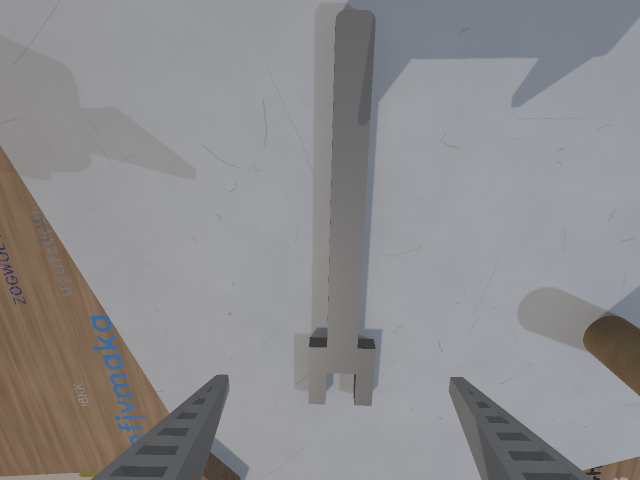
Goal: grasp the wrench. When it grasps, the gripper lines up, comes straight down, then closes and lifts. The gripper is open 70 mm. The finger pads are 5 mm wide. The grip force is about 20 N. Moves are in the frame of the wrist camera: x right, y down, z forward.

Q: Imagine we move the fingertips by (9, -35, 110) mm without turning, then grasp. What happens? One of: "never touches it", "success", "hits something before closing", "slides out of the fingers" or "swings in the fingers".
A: success

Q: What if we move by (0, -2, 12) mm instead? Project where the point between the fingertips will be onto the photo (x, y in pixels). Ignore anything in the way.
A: (336, 362)

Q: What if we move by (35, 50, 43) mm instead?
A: (413, 459)
